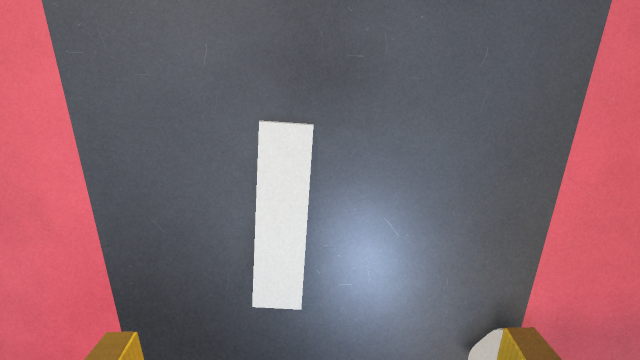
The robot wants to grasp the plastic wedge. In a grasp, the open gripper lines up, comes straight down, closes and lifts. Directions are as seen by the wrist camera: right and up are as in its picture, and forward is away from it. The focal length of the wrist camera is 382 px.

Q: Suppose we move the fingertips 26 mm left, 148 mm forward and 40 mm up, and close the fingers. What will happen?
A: It's held firmly, and lifts cleanly.
